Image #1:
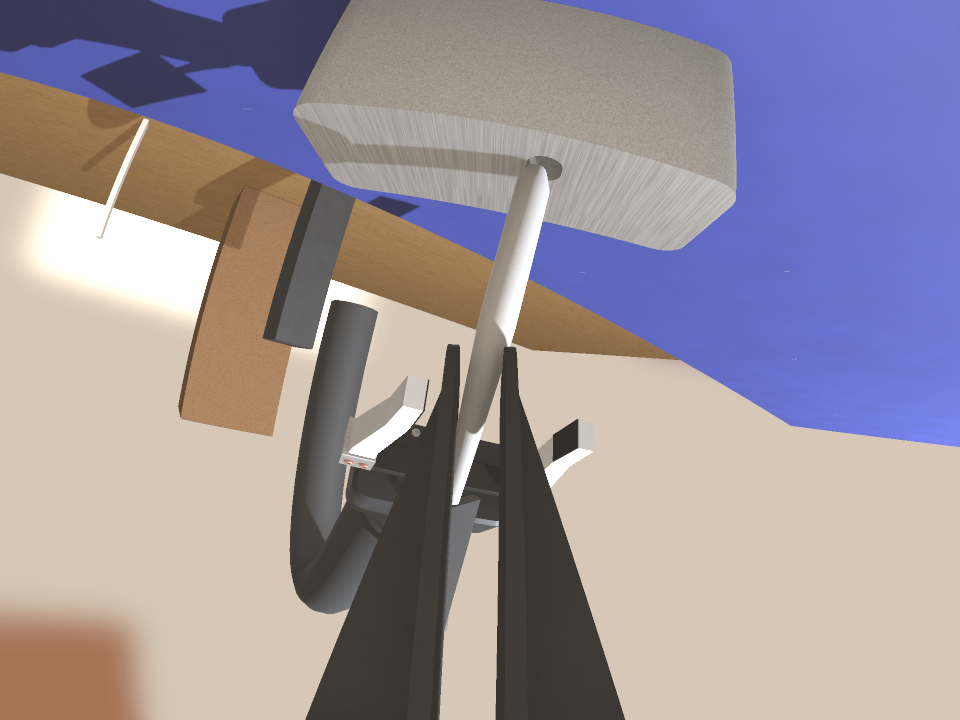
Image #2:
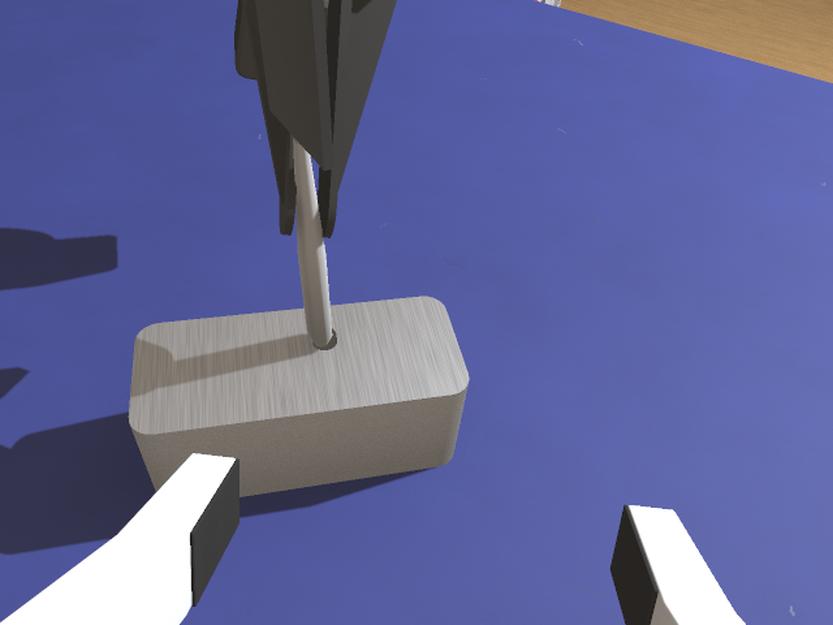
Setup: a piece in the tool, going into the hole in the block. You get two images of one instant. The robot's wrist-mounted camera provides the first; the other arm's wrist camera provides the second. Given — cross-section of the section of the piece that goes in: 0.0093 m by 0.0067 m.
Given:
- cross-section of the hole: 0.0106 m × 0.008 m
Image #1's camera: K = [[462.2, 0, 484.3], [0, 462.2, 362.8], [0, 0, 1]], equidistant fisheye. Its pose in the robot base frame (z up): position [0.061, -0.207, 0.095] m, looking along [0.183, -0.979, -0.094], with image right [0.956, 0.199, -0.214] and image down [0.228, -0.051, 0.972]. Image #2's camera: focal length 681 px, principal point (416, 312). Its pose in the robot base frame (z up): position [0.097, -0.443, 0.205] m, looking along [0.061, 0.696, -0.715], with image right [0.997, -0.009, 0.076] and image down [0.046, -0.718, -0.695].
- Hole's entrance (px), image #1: (544, 168)
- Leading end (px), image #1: (537, 170)
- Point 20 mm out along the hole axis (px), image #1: (527, 249)
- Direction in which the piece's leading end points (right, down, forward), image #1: [0.25, -0.96, 0.09]
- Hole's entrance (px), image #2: (324, 338)
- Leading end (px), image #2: (320, 340)
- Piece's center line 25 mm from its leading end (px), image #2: (314, 284)
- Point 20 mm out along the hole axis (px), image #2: (322, 293)
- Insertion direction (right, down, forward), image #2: [-0.08, 0.69, 0.72]
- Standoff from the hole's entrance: 0.2 mm
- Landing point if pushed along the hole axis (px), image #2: (320, 341)
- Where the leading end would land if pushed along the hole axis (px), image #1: (537, 169)
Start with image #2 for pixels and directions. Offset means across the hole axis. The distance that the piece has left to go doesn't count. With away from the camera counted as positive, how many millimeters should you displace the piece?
1.2 mm
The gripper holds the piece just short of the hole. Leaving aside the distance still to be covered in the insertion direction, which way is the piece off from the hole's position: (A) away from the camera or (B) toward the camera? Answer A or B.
B
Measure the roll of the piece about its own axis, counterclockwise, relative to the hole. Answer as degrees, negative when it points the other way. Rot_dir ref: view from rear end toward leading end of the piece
20
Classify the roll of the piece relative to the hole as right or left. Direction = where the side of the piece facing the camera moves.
Right
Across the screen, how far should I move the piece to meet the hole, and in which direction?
1.2 mm to the right
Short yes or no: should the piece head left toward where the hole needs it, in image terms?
No
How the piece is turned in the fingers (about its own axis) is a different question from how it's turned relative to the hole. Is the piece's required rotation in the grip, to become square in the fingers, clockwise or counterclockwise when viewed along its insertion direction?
Clockwise
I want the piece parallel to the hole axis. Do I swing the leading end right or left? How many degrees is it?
Left, 2°
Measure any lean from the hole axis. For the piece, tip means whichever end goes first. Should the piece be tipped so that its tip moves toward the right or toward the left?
Its tip should move toward the left.
